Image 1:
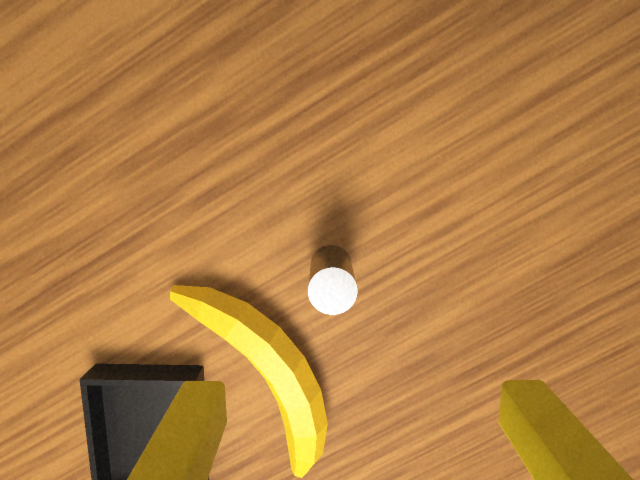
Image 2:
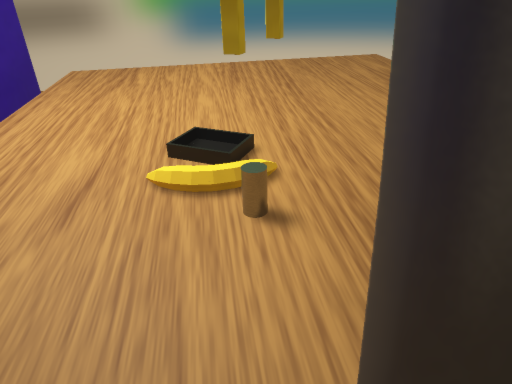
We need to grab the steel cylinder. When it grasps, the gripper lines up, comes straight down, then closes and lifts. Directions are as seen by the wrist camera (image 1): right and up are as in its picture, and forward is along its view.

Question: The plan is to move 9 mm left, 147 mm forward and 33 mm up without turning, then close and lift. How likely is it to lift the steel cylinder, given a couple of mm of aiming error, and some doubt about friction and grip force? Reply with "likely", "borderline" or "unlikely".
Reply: likely

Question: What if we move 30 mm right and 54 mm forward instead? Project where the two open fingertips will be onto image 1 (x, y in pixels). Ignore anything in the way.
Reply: (332, 351) and (518, 350)

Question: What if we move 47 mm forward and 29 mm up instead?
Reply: (253, 277) and (447, 276)
